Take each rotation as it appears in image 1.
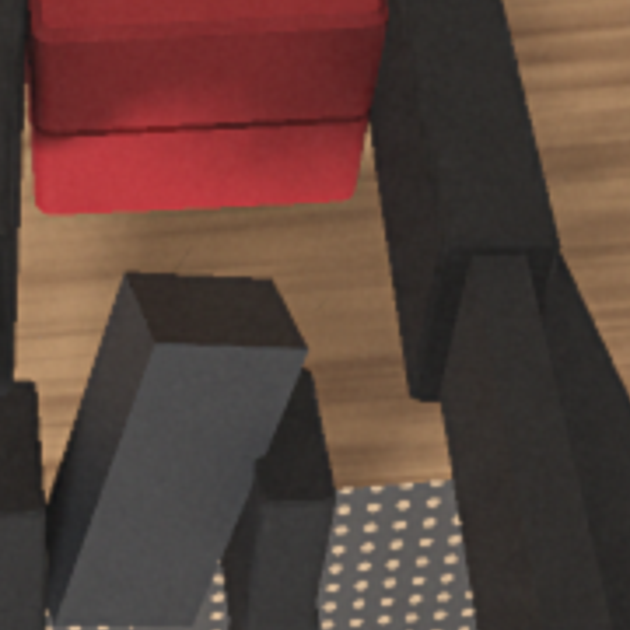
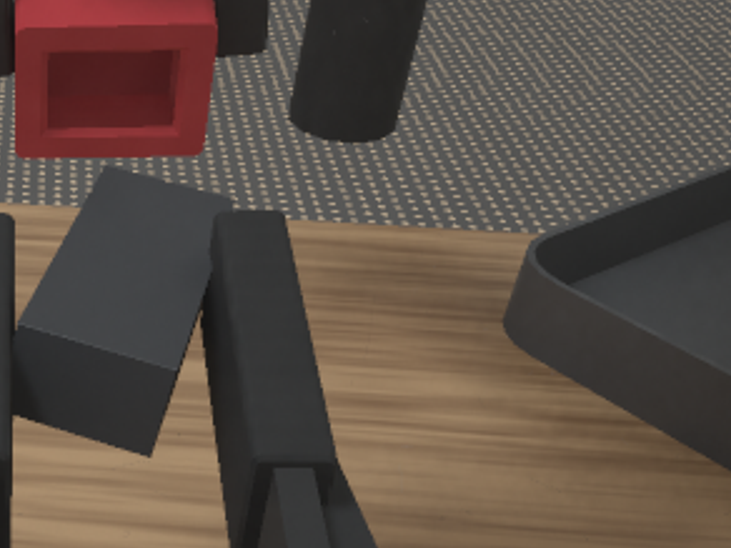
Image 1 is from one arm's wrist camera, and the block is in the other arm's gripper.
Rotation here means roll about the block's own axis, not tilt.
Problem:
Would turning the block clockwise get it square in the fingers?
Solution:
Yes
